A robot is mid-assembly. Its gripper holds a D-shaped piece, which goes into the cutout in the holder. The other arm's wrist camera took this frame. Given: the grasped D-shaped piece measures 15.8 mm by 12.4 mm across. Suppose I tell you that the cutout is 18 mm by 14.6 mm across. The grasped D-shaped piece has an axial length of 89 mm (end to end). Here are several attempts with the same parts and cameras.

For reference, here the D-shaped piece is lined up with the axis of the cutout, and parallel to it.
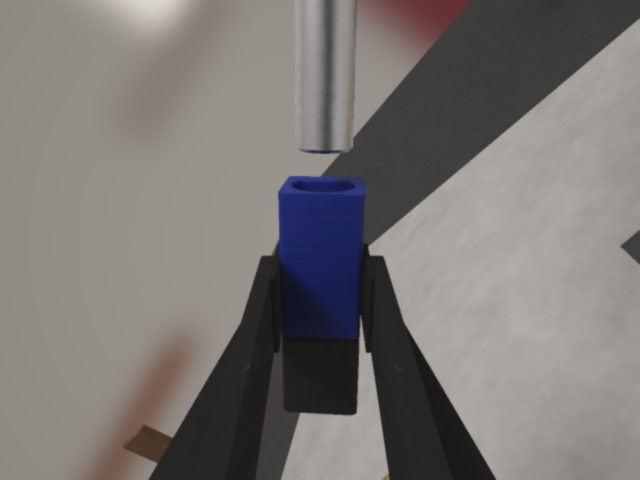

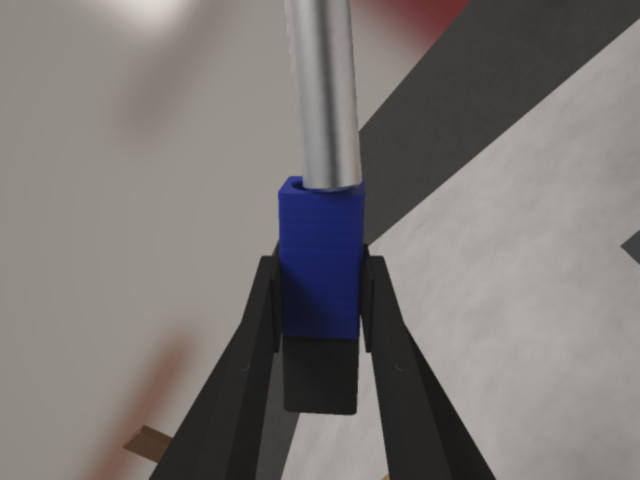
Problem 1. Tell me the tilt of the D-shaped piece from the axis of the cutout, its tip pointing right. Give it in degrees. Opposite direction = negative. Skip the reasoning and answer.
+6
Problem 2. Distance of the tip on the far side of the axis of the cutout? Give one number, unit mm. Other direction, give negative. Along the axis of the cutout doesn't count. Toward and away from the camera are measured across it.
-7
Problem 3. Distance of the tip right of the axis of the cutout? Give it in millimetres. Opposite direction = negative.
+2
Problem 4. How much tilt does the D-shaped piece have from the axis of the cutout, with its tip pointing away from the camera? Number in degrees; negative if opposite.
-4

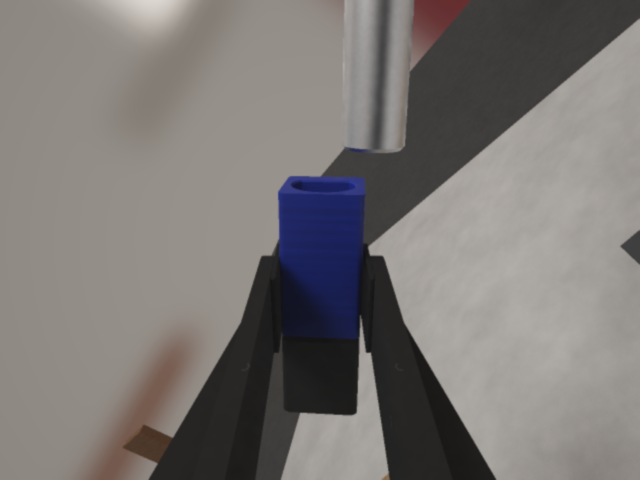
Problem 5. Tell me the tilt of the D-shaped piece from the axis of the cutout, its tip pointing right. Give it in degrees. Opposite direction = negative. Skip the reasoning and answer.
0
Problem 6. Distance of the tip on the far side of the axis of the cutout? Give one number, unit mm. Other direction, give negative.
-11
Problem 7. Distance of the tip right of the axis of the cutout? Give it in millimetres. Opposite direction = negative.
+13
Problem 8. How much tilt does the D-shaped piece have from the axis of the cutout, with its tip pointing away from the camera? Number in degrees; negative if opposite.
0

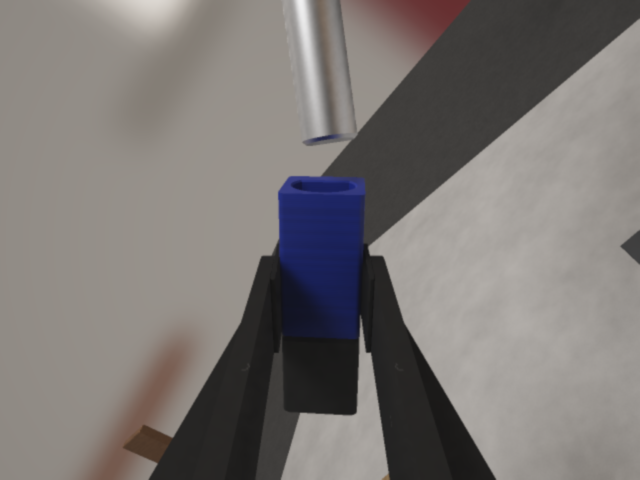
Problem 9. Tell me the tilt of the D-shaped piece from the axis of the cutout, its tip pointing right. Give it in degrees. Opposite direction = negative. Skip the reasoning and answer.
+9
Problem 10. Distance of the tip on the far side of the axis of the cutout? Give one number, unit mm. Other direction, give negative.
+3
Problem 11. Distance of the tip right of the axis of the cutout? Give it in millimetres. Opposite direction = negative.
+2
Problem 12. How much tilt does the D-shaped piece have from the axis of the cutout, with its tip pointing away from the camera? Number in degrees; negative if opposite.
-13
